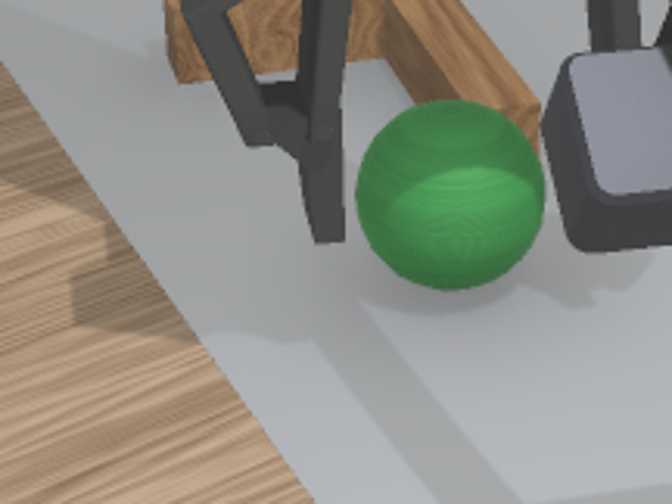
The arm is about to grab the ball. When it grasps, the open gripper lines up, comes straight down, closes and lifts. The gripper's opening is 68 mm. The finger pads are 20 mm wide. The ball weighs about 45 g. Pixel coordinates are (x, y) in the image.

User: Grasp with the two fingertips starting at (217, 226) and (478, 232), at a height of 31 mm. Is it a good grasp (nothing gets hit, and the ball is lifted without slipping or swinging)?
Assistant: No.
